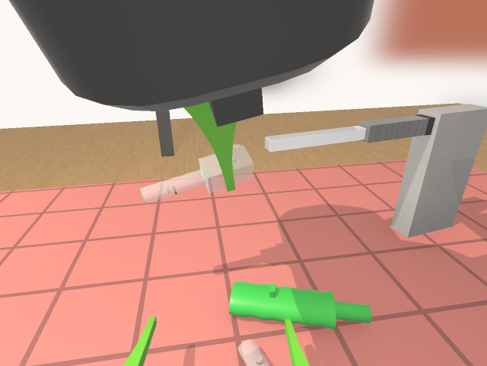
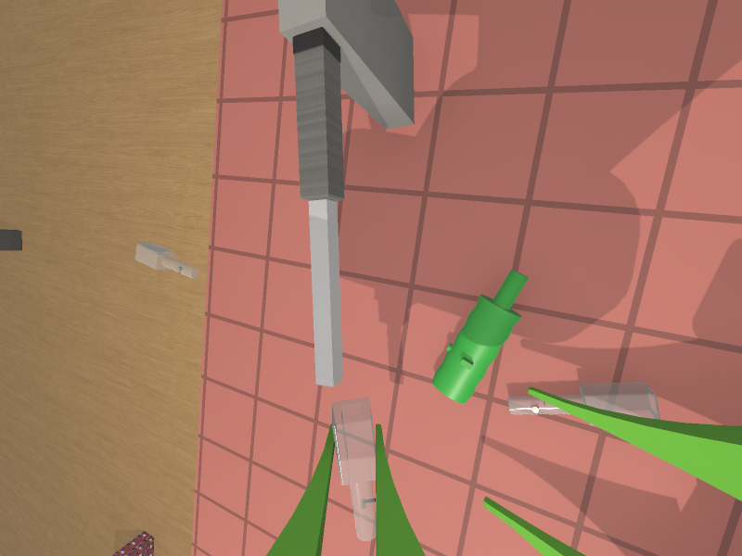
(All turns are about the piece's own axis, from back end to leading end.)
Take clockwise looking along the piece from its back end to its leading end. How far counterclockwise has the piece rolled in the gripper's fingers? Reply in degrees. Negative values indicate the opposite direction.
-6

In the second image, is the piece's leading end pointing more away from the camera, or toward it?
Toward
